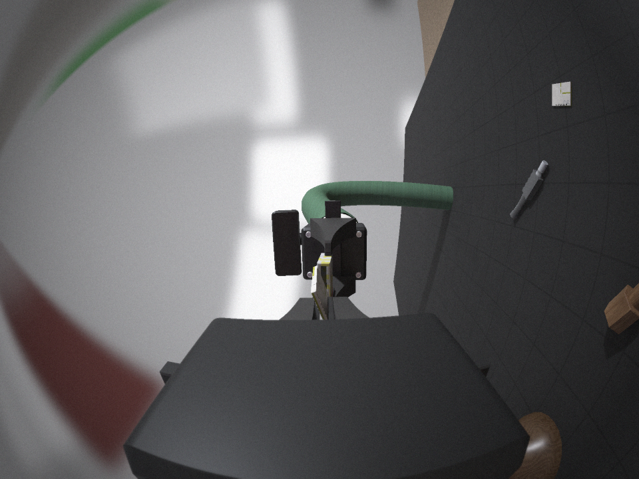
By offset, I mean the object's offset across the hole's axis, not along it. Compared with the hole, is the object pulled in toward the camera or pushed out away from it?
Pulled in
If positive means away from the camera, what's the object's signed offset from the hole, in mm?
-2 mm
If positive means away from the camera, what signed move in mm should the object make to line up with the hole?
+2 mm
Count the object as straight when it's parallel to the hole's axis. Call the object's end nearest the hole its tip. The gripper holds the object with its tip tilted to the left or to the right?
The tip is tilted to the left.
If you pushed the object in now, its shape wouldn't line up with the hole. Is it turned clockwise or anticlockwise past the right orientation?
It's turned anticlockwise past it.
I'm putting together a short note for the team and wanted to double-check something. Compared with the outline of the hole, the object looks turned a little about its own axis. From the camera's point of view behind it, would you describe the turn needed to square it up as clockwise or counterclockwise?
Clockwise
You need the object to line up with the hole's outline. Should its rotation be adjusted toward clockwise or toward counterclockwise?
It should be adjusted toward clockwise.
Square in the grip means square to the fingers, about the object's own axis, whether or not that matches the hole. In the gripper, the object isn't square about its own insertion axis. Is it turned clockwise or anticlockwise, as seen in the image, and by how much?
anticlockwise, 19°
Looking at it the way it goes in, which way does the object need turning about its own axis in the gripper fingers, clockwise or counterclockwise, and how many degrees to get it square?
19° clockwise
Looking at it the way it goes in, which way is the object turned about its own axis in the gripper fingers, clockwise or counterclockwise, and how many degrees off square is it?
19° counterclockwise
